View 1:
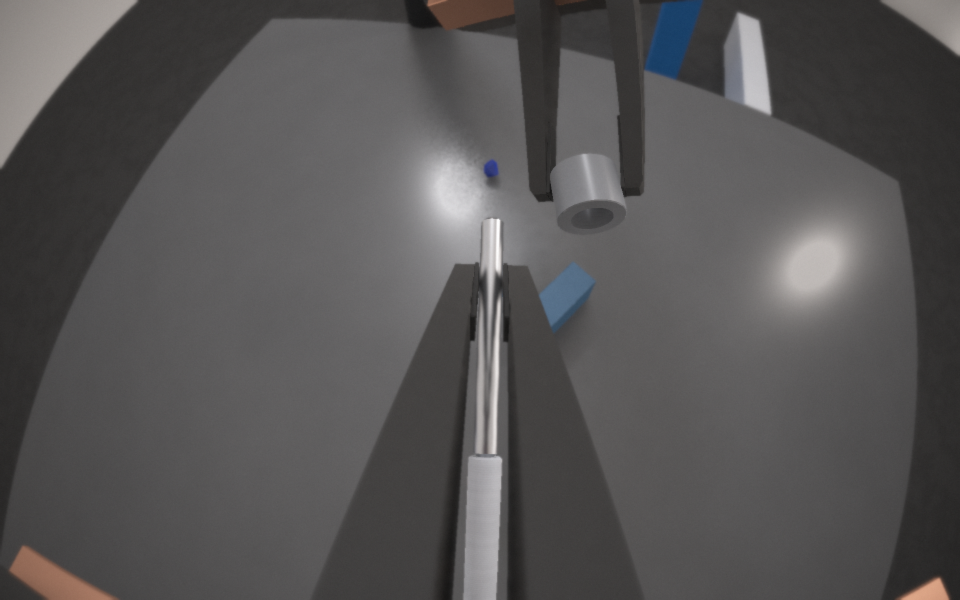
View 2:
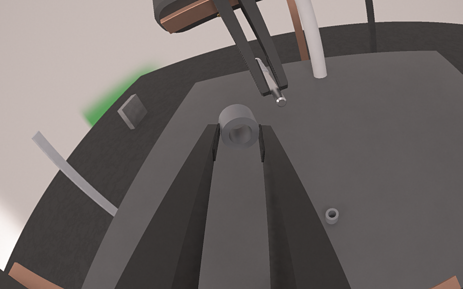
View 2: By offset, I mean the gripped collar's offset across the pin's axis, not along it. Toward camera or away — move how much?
1.1 mm toward the camera.
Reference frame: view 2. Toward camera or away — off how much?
1.1 mm away from the camera.
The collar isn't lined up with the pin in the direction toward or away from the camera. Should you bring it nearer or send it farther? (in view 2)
Nearer
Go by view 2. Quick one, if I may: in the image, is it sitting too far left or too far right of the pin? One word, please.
left
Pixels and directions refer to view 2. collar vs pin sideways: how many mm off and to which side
29.7 mm, left
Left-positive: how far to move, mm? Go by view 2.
-29.7 mm
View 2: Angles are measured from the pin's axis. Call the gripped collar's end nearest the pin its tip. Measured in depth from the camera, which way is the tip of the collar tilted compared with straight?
Toward the camera
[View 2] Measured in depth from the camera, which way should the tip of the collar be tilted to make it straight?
Away from the camera
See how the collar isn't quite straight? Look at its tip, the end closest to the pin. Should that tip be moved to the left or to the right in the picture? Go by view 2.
Right
